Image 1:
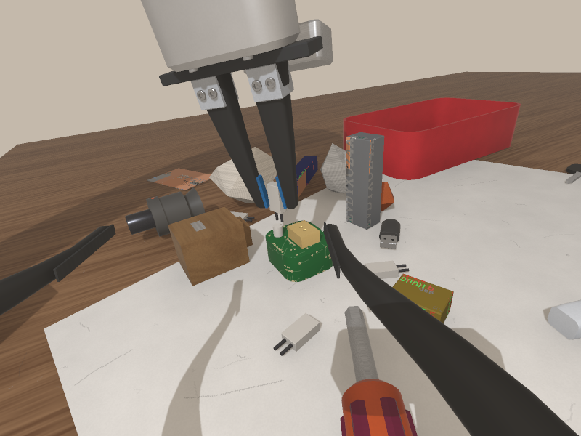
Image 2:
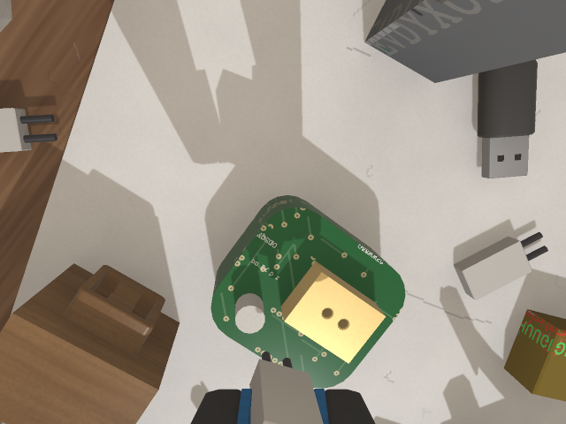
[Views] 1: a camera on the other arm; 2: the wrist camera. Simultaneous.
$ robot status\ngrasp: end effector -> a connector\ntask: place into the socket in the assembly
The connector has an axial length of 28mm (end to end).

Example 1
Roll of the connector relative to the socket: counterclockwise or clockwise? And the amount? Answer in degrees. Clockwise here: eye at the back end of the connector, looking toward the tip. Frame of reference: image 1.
16° counterclockwise
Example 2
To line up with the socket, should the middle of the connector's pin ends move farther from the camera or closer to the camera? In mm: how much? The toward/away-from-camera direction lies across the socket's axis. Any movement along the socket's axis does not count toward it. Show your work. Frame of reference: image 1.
Image 1: tip at (279, 220), socket at (303, 228)
Image 2: tip at (276, 358), socket at (335, 318)
Let g be the gap along the axis, d the offset away from image 1's camera, and s the offset to the right in image 1
s ≈ -16.2 mm
In image 1 it looks 6.8 mm out along the axis: 0.87 g + 0.5 d + 0.02 s = 6.8
In image 2 it looks 2.0 mm out along the axis: 0.46 g - 0.89 d - 0.01 s = 2.0
Solving: g = 7.2 mm, d = 1.7 mm
Answer: 1.7 mm closer
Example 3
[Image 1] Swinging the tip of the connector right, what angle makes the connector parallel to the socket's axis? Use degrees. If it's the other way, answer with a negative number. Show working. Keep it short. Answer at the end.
Tip at (279, 220)
20 mm back along its center line: (276, 195)
If it were straight, that would be at (276, 195)
The difference has a component of 0.0 px right
At about 1.46 px/mm, that's 0.0 / 1.46 = 0.0 mm
Its back end leans asin(0.0 / 20) = 0° that way
Answer: 0
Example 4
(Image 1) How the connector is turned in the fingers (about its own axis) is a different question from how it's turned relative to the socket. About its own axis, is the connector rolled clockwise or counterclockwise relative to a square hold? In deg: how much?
20° clockwise
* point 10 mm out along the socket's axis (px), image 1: (302, 216)
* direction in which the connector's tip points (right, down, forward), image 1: [0.09, 0.88, 0.47]
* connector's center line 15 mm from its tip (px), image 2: (282, 397)
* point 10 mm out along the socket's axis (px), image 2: (345, 337)
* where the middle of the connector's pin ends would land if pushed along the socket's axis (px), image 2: (273, 343)
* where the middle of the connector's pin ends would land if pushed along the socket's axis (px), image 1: (280, 229)
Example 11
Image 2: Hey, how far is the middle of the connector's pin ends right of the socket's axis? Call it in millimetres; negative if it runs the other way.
-16.2
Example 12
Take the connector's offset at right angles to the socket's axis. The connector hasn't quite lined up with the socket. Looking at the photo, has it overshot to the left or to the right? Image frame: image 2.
It has overshot to the left.
